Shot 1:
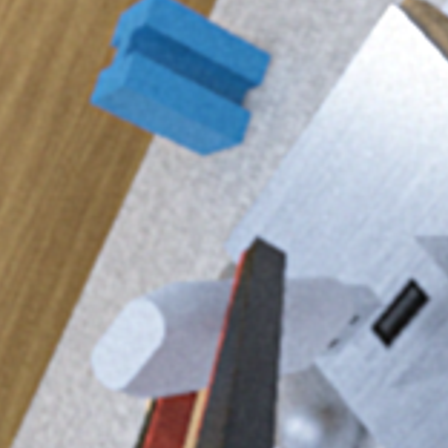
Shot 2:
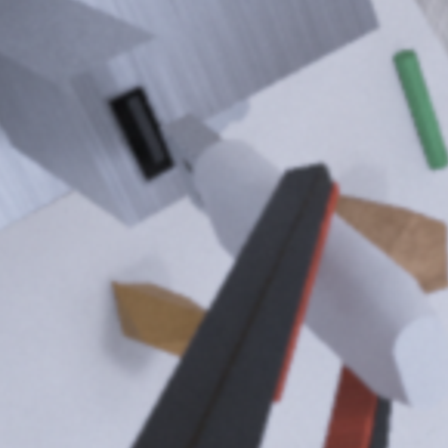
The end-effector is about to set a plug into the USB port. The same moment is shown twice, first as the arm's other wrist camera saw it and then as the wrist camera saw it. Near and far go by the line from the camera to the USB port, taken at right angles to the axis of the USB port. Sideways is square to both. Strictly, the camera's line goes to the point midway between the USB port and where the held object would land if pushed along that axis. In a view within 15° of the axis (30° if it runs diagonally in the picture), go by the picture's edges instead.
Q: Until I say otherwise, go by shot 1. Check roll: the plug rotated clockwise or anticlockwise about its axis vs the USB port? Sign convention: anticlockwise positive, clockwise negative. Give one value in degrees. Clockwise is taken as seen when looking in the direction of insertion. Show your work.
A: Across its tip, its midline runs from (343, 309) to (361, 329)
Matched to the USB port, that would run from (343, 309) to (361, 329)
So it's rolled about 0°
So: 0
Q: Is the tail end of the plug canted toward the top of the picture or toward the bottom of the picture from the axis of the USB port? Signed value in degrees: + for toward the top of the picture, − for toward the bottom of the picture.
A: 1
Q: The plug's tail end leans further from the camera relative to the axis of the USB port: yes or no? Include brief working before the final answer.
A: Tip at (352, 319)
50 mm back along its center line: (149, 342)
If it were straight, that would be at (109, 352)
The difference has a component of 38.9 px nearer to the camera
At about 5.97 px/mm, that's 38.9 / 5.97 = 6.5 mm
Its tail end leans asin(6.5 / 50) = 7° that way, so its tip points further from the camera
So: No
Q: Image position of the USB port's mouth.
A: (399, 313)
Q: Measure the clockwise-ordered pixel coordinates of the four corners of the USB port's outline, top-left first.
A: (412, 276), (431, 298), (387, 350), (369, 328)
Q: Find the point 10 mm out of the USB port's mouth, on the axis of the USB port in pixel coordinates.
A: (365, 318)
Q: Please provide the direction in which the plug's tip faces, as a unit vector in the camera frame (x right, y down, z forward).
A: [0.40, -0.11, 0.91]
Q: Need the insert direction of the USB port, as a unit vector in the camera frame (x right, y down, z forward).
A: [0.51, -0.13, 0.85]
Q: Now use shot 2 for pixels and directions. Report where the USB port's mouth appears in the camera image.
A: (143, 134)
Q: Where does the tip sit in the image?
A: (191, 158)
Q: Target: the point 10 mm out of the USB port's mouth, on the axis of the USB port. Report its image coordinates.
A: (178, 153)
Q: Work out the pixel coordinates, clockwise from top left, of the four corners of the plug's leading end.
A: (158, 126), (191, 110), (221, 188), (191, 203)
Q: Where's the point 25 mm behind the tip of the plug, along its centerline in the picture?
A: (287, 242)
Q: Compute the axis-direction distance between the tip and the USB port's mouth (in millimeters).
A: 13.4
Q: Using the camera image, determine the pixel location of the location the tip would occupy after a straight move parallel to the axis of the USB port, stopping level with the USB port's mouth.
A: (144, 131)
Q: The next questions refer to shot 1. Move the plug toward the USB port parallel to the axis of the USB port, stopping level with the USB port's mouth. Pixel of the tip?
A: (398, 313)
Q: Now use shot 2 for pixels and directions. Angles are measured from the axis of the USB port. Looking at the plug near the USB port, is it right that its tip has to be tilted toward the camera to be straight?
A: No
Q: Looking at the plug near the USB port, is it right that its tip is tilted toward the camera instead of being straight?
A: Yes
